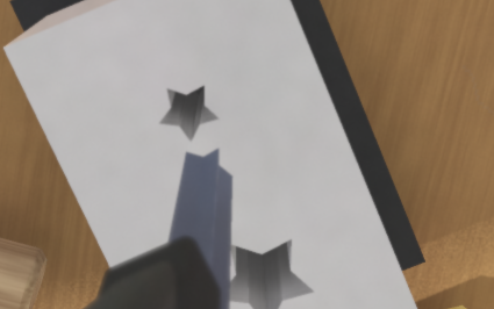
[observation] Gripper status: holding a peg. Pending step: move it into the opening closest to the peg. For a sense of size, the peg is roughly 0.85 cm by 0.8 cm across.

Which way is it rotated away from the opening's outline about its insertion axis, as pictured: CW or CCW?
CCW

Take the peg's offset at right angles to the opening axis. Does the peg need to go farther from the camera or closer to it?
Closer to the camera, by 5.5 mm.

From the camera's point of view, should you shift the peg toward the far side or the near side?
The near side

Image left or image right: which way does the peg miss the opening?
Image right

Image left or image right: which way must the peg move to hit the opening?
Image left
